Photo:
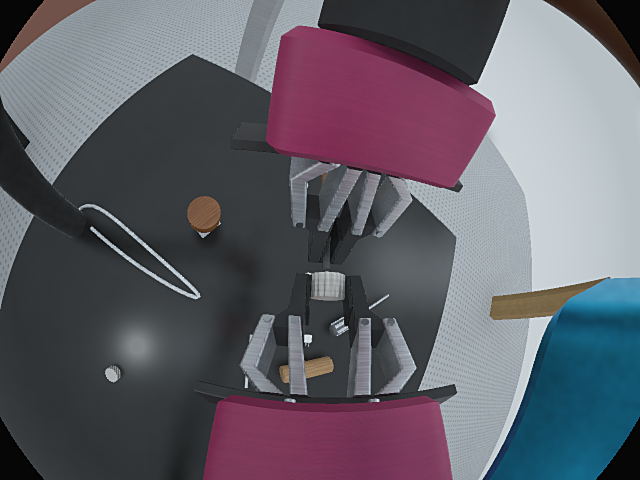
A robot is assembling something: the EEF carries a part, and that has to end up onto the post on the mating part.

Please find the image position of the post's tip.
[326, 268]
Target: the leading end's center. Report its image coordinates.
[328, 275]
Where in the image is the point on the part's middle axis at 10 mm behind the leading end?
[327, 289]
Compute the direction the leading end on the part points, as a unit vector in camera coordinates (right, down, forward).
[0.04, -0.93, 0.37]
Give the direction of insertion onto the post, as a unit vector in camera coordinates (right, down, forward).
[0.02, -0.92, 0.40]
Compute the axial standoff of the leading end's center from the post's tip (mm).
5.9
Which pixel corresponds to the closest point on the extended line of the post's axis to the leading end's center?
[326, 276]
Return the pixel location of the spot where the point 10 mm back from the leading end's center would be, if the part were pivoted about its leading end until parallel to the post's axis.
[327, 289]
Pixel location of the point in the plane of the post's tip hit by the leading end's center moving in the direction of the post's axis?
[328, 267]
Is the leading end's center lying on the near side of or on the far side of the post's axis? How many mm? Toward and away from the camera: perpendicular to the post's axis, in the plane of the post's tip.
Hard to tell from this view: probably between 8.0 mm to the near side and 3.0 mm to the far side. A closer look or another angle would help.
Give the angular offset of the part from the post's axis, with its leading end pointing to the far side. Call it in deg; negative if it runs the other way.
-2
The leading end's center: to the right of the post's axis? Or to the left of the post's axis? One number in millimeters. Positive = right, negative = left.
+1.3
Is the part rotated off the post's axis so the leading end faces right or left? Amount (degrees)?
1 degree right
